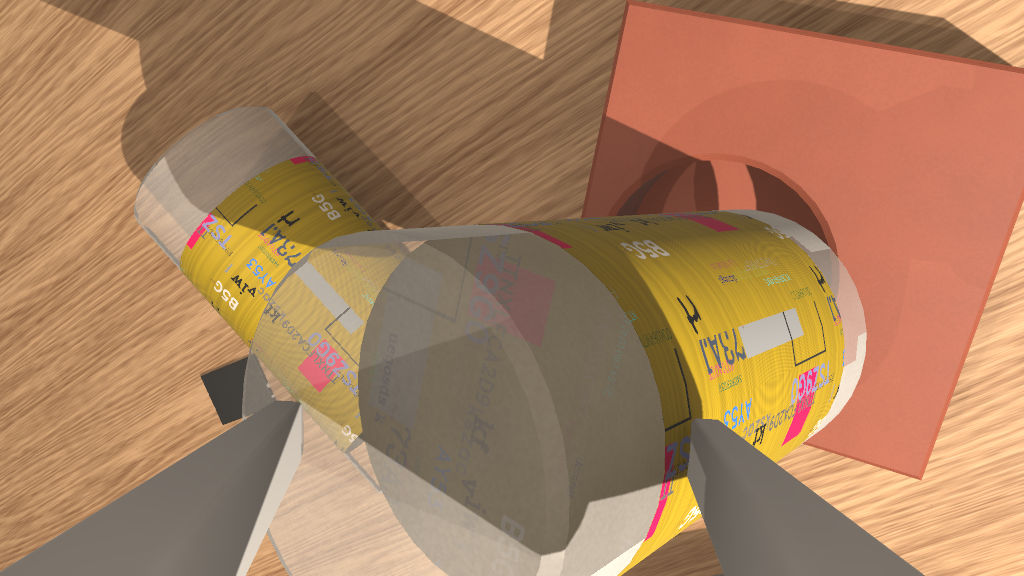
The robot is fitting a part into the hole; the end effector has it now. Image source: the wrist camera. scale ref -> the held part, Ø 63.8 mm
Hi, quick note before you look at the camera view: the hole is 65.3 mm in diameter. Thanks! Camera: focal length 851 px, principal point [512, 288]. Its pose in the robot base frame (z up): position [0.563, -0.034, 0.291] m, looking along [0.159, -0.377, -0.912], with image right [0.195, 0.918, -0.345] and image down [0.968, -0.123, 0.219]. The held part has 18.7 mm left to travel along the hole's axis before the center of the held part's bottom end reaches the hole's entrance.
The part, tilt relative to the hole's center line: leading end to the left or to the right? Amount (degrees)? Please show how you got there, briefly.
Leading end at [742, 329]
50 mm back along its center line: [654, 360]
If it were straight, that would be at [719, 391]
The difference has a component of 68.6 px to the left
At about 4.7 px/mm, that's 68.6 / 4.7 = 14.6 mm
Its back end leans asin(14.6 / 50) = 17° that way, so its leading end points to the right
Final answer: 17 degrees right
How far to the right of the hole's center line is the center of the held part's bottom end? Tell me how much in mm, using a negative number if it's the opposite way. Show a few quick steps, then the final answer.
Leading end at [742, 329], hole at [710, 274]
Gap along the axis ≈ 18.7 mm
Pushed straight in, it lands at [749, 312]
Its miss has a component of 40.8 px to the right
Scale that way ≈ 3.59 px/mm
Offset = 40.8 / 3.59 = 11.4 mm
Final answer: 11.4
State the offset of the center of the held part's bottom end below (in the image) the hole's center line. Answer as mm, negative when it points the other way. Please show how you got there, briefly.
Leading end at [742, 329], hole at [710, 274]
Gap along the axis ≈ 18.7 mm
Pushed straight in, it lands at [749, 312]
Its miss has a component of 34.2 px toward the bottom of the picture
Scale that way ≈ 3.39 px/mm
Offset = 34.2 / 3.39 = 10.1 mm
Final answer: 10.1
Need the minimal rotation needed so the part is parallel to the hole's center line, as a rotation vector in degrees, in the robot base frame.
[-15, 9, 0]
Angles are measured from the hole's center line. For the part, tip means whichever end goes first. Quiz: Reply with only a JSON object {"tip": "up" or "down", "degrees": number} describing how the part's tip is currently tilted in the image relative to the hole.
{"tip": "down", "degrees": 5}
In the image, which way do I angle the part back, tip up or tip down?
Tip up
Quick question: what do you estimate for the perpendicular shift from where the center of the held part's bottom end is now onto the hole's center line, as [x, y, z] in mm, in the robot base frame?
[-12.2, -9.0, 0.0]
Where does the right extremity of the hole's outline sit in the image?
[831, 283]
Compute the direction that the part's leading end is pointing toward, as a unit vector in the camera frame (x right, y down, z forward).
[0.60, -0.10, 0.79]
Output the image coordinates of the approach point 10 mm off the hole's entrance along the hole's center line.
[705, 282]
